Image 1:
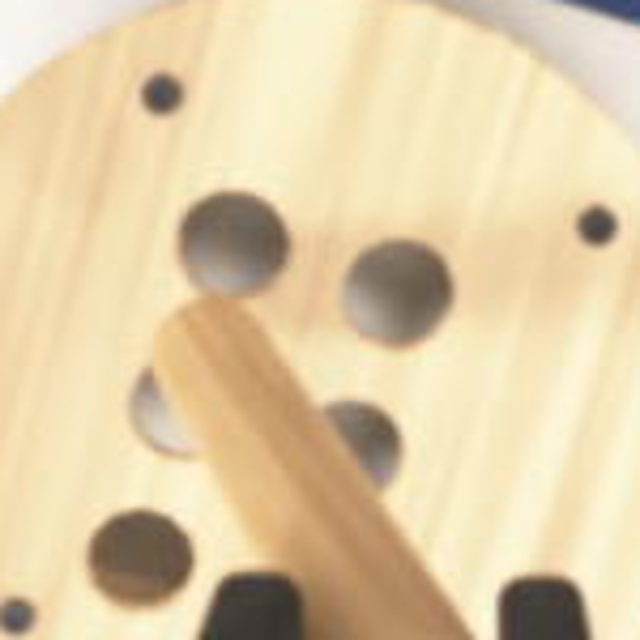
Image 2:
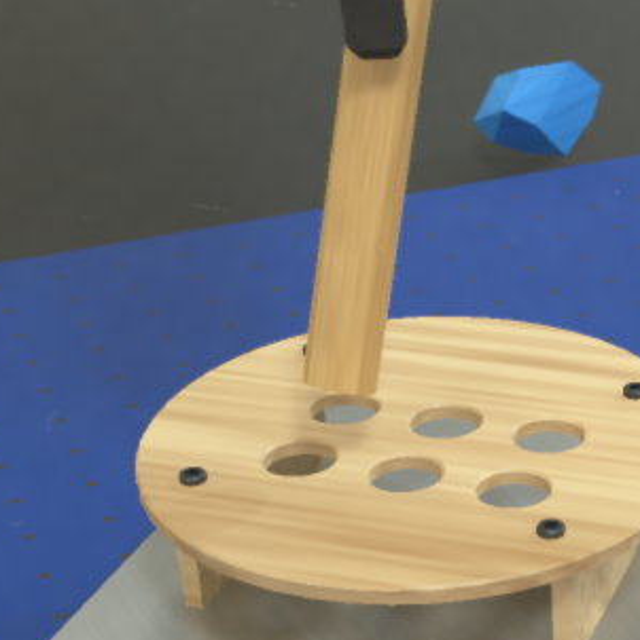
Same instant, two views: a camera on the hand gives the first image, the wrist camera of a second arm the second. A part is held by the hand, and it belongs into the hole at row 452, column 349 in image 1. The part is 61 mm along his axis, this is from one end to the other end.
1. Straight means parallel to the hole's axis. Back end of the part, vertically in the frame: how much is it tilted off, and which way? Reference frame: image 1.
11°, down
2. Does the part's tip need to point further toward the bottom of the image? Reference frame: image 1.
Yes
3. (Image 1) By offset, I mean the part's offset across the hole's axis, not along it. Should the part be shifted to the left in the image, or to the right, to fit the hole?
It should be shifted to the right.
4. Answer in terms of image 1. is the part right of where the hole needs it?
no
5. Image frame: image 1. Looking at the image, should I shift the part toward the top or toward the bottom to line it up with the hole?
Shift it toward the bottom of the image.
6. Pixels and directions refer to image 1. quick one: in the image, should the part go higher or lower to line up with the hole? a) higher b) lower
b
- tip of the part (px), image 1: (207, 349)
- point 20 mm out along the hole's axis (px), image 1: (352, 514)
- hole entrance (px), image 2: (445, 420)
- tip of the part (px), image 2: (339, 385)
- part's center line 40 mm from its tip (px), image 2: (377, 101)
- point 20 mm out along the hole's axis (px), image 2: (437, 299)
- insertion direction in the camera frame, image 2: [0.00, 0.82, 0.57]
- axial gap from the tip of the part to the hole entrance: 12.6 mm
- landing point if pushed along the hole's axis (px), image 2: (347, 462)
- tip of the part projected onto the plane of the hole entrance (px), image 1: (214, 319)
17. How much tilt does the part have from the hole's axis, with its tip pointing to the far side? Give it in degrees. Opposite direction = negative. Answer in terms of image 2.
-16
